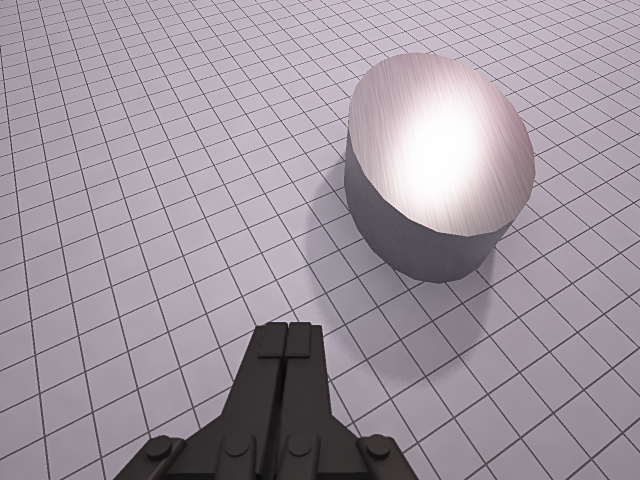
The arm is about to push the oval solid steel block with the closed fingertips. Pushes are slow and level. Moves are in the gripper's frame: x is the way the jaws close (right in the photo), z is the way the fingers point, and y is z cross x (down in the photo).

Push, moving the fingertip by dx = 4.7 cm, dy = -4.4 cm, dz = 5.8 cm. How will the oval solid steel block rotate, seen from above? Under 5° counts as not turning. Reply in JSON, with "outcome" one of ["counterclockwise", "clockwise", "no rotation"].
{"outcome": "no rotation"}
